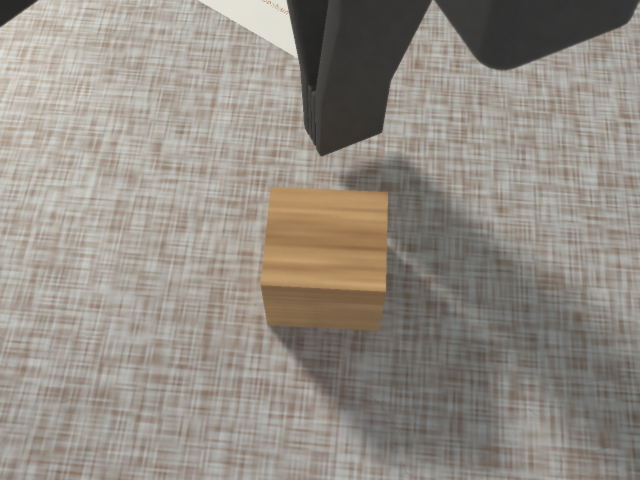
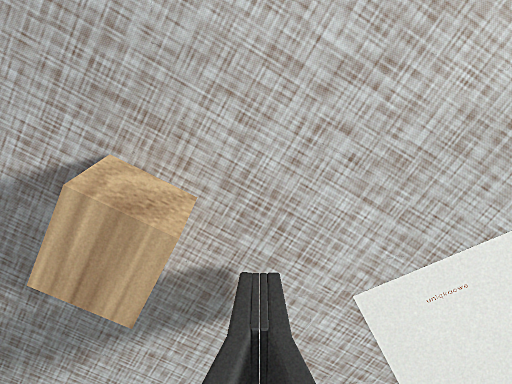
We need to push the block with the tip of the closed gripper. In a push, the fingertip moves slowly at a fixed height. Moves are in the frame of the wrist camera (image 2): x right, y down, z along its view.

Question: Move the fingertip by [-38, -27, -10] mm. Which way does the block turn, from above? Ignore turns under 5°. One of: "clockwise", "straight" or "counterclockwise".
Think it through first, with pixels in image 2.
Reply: The push goes from [259, 300] to [145, 228].
In image 2, it goes mostly left.
The center of mass is at [120, 237]. Projected to the push's height, it's at [125, 230].
The push's line passes above the center of mass.
Pushing left, above the center of mass, turns it counterclockwise.
Answer: counterclockwise

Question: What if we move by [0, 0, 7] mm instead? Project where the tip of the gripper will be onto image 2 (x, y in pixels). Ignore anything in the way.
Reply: [259, 294]

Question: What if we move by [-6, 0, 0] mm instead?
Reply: [242, 300]
